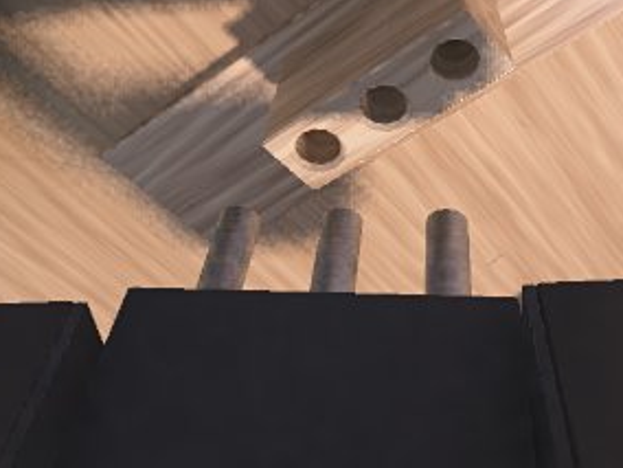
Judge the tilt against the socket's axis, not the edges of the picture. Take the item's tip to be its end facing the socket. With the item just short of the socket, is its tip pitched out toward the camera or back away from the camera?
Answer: Out toward the camera
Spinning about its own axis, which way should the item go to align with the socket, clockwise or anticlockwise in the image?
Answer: It should go anticlockwise.
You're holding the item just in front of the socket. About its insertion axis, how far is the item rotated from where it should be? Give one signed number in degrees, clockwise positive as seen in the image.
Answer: +35°
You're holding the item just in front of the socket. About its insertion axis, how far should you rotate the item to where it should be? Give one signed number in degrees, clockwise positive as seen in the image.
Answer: -35°
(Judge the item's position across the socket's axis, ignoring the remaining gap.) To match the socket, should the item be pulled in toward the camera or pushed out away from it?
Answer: Pulled in
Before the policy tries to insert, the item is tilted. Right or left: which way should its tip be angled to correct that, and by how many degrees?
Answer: Left, 3 degrees
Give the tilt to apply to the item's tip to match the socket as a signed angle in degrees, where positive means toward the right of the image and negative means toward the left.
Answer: -3°
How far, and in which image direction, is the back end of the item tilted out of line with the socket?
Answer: 3° to the left
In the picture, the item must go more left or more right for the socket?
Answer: More right
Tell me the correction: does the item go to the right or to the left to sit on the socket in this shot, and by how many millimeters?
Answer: To the right, 4 millimeters
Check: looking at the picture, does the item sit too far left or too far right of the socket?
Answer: Too far left
